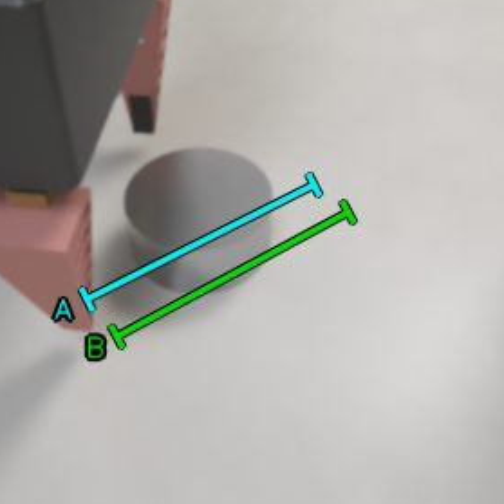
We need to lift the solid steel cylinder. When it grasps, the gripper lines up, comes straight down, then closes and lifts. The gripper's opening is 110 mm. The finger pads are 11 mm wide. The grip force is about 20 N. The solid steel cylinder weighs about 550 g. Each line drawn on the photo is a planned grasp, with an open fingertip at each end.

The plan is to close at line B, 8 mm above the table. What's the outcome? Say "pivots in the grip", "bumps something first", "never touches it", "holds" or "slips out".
slips out
